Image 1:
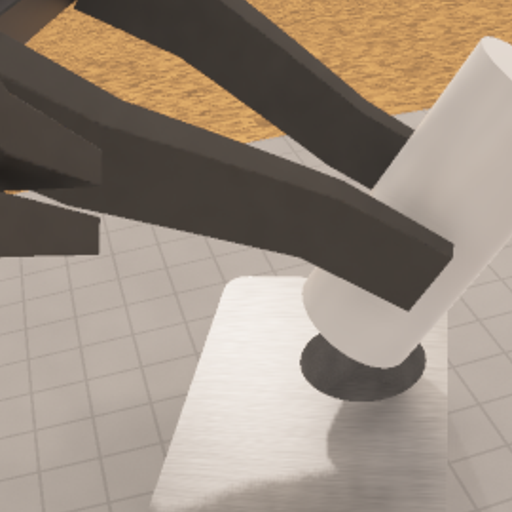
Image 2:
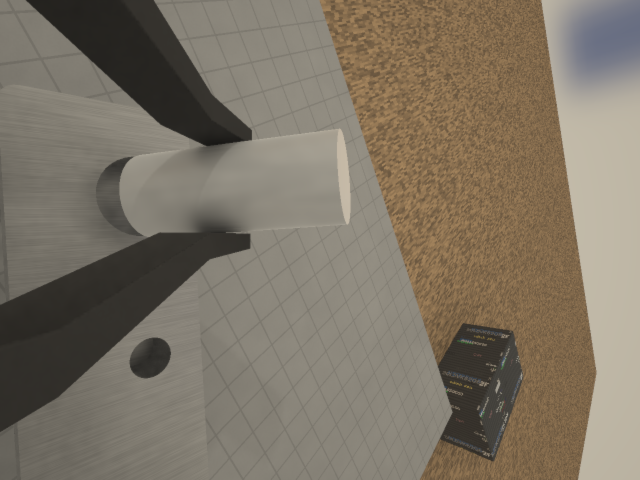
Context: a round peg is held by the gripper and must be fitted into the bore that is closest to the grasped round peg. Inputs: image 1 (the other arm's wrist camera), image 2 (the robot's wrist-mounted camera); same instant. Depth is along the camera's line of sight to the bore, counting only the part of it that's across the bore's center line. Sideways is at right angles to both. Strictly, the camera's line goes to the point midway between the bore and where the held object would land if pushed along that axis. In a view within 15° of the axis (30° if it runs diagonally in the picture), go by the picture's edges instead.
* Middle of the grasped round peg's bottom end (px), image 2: (150, 196)
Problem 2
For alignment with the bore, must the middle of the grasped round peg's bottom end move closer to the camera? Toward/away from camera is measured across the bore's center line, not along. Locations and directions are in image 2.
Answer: No
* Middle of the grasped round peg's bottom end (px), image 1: (356, 318)
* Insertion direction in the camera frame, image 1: [0.10, 0.80, 0.58]
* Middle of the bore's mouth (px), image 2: (141, 196)
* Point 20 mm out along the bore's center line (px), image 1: (361, 292)
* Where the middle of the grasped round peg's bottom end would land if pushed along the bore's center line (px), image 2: (138, 200)
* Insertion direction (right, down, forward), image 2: [-0.68, 0.03, 0.73]
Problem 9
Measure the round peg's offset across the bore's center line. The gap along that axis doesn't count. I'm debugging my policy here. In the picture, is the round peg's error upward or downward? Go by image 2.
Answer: Downward
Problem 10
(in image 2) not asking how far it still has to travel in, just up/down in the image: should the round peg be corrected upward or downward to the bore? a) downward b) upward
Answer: b
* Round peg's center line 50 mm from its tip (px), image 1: (482, 160)
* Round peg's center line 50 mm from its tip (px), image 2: (281, 183)
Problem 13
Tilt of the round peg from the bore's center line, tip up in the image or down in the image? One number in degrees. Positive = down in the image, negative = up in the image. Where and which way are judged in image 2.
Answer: -11
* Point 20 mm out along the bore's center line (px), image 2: (159, 190)
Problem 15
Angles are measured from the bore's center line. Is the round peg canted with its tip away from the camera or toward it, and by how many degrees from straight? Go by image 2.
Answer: Tip toward the camera, 32°
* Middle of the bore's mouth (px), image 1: (363, 359)
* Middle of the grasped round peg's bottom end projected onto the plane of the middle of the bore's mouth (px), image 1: (357, 363)
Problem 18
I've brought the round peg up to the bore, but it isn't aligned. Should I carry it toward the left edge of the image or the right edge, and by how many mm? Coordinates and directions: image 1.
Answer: The right edge, 1 mm
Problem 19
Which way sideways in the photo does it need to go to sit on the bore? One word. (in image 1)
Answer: right
